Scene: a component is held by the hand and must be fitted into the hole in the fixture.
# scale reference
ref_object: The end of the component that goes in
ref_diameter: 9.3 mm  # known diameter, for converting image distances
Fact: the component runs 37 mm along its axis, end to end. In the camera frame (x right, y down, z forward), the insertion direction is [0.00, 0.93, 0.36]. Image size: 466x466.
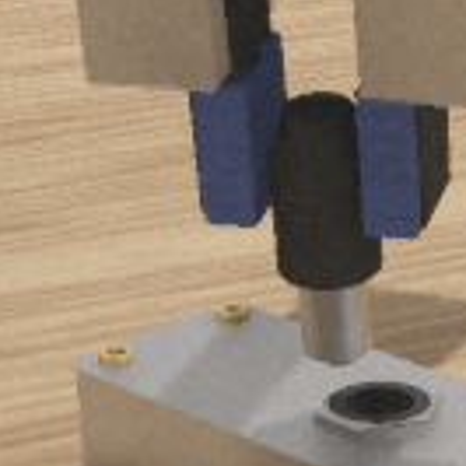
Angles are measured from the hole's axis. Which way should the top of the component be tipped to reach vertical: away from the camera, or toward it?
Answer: away

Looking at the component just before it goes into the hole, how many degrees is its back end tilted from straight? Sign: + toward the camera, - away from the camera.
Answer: +9°

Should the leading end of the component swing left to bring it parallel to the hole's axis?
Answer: yes

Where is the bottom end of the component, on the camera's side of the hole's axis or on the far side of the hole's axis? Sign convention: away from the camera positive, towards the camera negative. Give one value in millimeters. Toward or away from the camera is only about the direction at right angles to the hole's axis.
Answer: 1

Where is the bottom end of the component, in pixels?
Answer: (337, 354)

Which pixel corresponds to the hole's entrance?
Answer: (379, 402)

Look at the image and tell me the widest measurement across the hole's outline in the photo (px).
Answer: 70

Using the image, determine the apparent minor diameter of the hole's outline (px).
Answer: 28

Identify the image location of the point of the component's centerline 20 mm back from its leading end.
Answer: (327, 224)

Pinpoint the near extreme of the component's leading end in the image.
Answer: (337, 366)

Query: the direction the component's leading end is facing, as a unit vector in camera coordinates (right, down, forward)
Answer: [0.04, 0.87, 0.50]

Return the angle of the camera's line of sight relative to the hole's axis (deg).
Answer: 66

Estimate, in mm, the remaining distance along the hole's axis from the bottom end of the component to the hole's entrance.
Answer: 7 mm

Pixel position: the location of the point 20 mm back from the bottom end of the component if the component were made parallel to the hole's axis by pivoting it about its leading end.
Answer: (334, 215)

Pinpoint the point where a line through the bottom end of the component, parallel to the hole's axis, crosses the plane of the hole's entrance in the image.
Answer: (338, 398)
